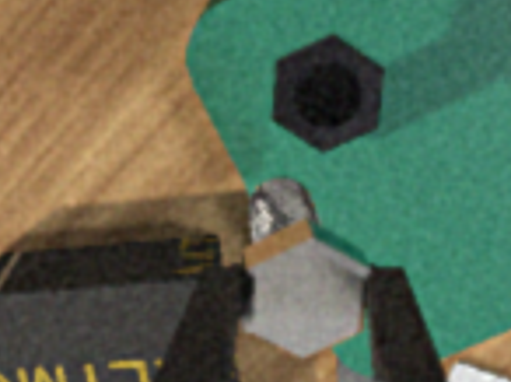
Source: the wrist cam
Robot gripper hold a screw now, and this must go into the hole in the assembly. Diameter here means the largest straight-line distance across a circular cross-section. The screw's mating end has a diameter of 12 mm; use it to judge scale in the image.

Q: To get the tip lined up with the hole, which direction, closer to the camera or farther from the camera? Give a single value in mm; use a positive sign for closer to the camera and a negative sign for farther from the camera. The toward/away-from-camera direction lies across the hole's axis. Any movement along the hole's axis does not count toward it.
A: 15.6
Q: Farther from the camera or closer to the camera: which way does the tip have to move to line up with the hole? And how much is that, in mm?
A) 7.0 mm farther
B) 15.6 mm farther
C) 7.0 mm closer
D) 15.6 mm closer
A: D
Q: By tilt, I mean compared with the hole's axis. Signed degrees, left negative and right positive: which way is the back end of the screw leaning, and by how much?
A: +9°
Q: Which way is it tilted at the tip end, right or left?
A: left
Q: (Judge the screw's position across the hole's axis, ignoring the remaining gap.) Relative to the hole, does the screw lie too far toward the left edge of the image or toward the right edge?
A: It lies too far toward the left edge.
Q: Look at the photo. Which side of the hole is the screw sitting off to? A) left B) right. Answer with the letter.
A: A
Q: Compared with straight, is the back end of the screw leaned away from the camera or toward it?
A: Away from the camera
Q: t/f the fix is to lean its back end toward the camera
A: true
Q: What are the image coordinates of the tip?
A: (279, 205)
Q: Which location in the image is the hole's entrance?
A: (327, 95)
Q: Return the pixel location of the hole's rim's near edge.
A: (328, 61)
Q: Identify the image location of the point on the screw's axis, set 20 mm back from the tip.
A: (295, 259)
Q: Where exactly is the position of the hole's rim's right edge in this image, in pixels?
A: (362, 96)
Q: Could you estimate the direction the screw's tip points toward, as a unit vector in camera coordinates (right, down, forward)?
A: [-0.15, -0.43, 0.89]
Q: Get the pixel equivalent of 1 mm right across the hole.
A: 5.3
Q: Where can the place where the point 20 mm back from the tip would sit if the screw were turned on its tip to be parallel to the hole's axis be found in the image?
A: (276, 251)
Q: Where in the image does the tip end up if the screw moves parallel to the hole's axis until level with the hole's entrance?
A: (282, 171)
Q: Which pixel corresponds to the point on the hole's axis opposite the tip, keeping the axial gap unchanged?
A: (328, 123)
